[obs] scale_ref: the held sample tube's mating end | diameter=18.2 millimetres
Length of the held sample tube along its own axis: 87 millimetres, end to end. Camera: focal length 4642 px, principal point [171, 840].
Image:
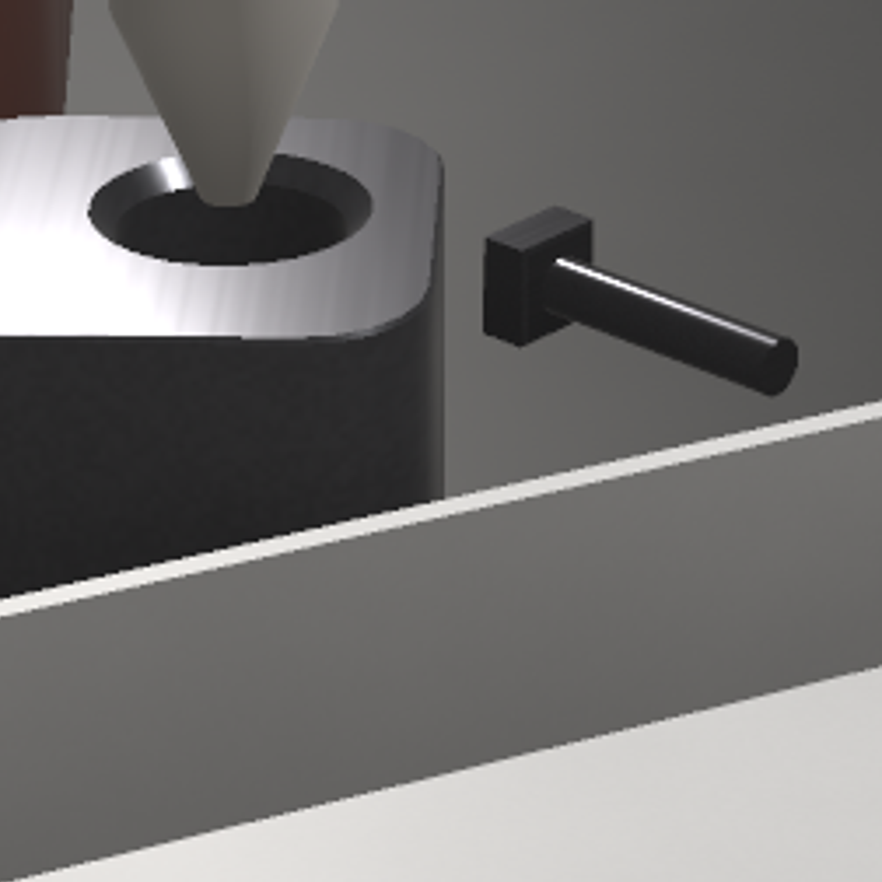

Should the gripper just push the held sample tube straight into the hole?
Yes. It's lined up and straight, so guide it straight in.
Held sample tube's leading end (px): [228, 195]
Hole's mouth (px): [230, 207]
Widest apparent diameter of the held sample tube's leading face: 56 px
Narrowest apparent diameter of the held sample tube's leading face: 22 px
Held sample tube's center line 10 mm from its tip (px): [225, 80]
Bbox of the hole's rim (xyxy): [112, 160, 348, 255]
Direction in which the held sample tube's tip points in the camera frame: [0.03, 0.85, 0.52]
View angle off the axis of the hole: 67 deg
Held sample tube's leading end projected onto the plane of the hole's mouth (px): [228, 207]
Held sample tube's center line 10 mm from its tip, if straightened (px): [225, 79]
